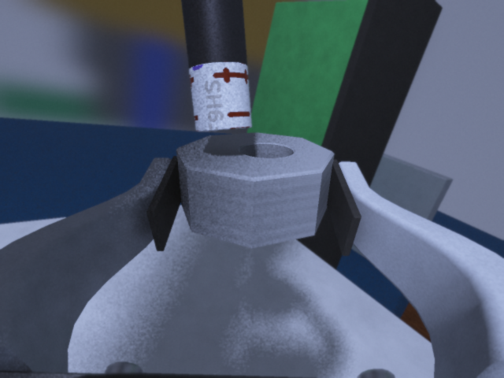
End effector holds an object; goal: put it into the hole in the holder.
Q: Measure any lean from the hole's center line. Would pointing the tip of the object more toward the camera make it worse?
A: Yes
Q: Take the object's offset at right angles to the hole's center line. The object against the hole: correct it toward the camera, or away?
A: away
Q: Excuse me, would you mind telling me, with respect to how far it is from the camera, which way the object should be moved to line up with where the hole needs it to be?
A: Farther from the camera
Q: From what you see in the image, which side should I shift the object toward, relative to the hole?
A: The right
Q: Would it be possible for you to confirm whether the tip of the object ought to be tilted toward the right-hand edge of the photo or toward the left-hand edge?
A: It ought to be tilted toward the left-hand edge.
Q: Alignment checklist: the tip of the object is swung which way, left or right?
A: right
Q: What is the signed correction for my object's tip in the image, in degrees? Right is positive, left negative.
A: -5°
